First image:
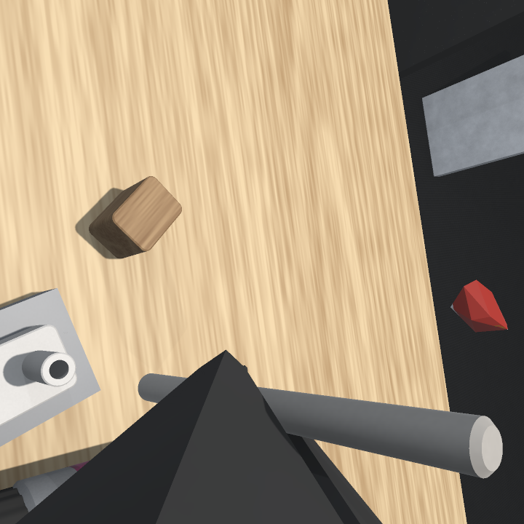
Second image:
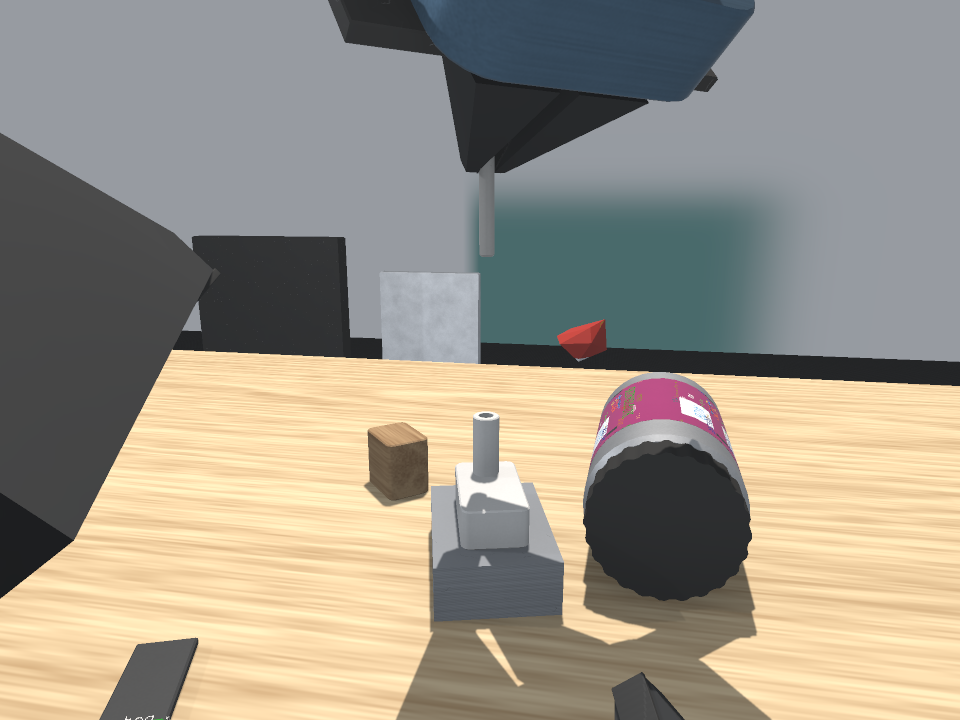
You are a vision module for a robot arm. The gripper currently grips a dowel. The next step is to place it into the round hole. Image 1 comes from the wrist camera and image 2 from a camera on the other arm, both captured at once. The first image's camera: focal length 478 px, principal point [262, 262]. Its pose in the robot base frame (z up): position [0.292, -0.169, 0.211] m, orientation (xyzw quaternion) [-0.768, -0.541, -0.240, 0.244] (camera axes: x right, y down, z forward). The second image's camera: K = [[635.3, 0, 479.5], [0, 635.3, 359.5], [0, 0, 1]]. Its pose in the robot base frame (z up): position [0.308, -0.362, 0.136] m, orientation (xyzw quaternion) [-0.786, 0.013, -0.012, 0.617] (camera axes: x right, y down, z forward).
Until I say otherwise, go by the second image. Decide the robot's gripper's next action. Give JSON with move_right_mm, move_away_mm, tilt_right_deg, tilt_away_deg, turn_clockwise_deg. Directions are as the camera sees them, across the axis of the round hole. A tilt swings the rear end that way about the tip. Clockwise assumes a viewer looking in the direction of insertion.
{"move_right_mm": -0.1, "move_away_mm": 0.1, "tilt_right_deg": 0, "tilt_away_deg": 0, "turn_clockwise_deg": 0}
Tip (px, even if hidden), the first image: [148, 386]
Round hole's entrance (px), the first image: [59, 369]
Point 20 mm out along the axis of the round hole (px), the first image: [81, 373]
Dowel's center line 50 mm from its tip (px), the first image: [327, 418]
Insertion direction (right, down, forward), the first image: [-0.63, 0.12, 0.77]
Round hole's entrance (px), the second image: [486, 415]
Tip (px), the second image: [486, 256]
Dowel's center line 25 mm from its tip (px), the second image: [486, 184]
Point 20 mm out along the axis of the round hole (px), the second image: [486, 364]
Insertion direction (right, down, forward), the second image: [0.00, 0.97, 0.24]
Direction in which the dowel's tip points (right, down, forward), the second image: [0.00, 0.97, 0.24]
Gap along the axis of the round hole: 60 mm
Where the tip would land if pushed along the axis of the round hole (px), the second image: [486, 415]
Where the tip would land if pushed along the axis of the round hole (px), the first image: [59, 369]
